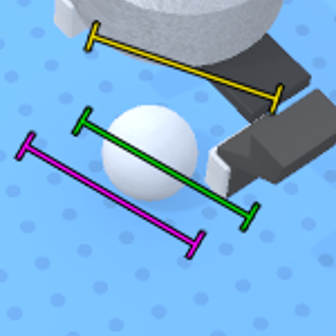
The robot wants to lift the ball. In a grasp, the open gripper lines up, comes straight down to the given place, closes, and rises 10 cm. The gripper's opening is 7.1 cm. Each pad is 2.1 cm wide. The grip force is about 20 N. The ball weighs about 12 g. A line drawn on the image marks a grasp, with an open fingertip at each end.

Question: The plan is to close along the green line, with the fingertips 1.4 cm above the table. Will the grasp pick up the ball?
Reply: Yes
